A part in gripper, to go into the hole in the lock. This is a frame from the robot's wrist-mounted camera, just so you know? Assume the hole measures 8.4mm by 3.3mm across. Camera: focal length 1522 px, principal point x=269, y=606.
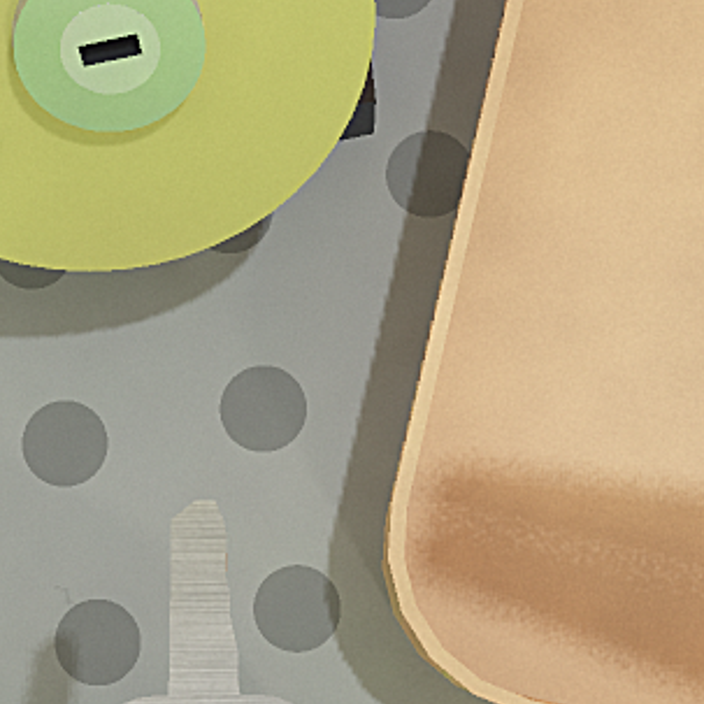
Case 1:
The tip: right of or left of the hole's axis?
Right
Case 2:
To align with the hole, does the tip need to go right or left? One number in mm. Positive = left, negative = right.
+4.5
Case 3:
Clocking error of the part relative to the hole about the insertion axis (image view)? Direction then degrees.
CW 10.1 deg
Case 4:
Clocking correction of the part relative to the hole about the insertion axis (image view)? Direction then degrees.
CCW 10.1 deg
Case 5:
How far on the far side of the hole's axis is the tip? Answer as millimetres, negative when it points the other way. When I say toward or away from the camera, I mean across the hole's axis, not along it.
+17.3
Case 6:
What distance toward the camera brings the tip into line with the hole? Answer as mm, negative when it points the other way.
+17.3
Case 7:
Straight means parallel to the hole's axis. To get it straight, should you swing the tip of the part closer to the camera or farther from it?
closer
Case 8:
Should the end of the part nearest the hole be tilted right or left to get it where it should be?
left
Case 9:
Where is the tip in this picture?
x=204, y=508
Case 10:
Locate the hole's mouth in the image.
x=110, y=50
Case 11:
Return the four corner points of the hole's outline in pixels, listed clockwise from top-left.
x=77, y=46, x=137, y=33, x=142, y=54, x=83, y=66
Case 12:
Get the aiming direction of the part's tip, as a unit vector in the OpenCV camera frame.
[-0.03, -0.76, 0.65]
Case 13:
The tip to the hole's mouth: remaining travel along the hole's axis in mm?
70.1 mm
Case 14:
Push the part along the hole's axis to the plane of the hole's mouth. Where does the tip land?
x=155, y=150
